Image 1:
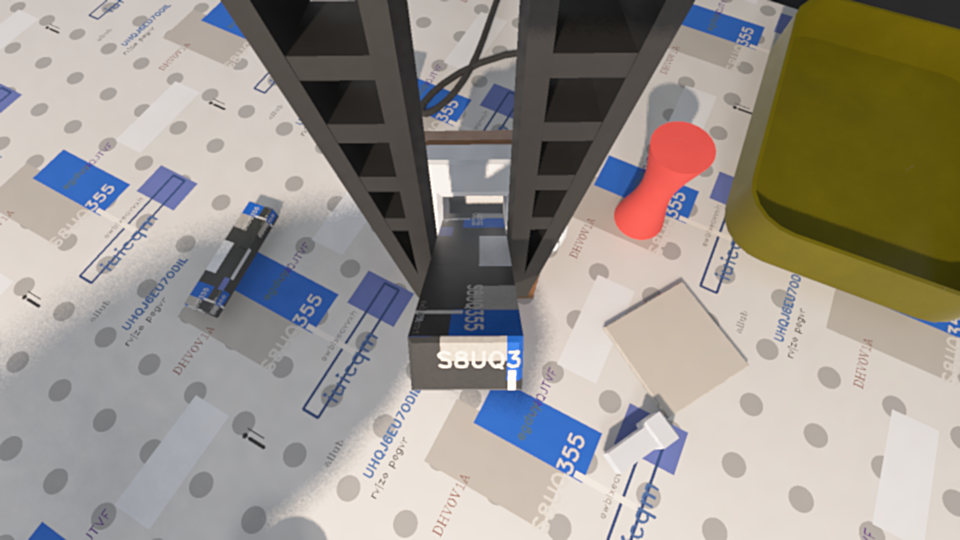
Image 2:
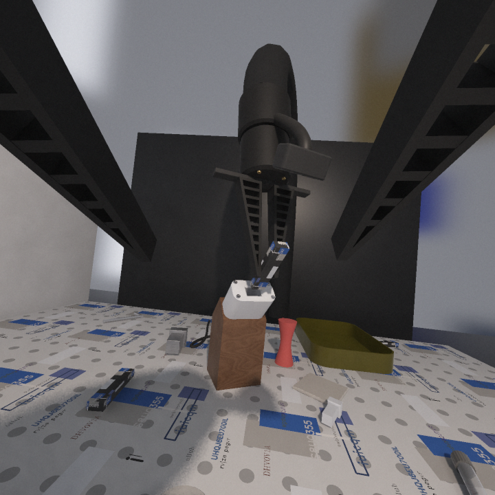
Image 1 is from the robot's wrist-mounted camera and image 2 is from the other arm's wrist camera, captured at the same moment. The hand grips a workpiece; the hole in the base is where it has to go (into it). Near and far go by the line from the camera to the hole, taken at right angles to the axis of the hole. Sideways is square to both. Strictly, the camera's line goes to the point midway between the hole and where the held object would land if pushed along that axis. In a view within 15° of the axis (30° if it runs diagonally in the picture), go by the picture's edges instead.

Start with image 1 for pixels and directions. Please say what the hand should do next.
It's lined up and straight, so guide it straight in.
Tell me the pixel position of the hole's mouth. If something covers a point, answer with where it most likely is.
x=474, y=217
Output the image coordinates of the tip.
x=473, y=228
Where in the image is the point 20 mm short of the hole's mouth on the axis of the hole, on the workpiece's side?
x=473, y=235
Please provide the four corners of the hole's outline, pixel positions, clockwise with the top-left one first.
x=441, y=197, x=507, y=196, x=506, y=235, x=443, y=236
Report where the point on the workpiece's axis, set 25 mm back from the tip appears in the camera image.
x=472, y=257
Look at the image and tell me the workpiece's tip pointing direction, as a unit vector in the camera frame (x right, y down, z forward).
[0.00, -0.37, 0.93]
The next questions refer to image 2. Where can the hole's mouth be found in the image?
x=253, y=291
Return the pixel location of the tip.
x=256, y=286
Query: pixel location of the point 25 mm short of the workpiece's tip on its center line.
x=264, y=273
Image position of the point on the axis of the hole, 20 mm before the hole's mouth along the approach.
x=259, y=281
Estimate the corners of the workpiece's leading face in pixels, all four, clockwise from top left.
x=250, y=283, x=261, y=284, x=263, y=289, x=251, y=289
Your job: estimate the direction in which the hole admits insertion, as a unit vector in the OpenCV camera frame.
[-0.33, 0.71, 0.61]
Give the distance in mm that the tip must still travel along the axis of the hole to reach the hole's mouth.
10 mm
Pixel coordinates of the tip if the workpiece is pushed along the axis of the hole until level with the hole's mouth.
x=253, y=291
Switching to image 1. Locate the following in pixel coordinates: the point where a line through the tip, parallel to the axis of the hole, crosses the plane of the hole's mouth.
x=474, y=219
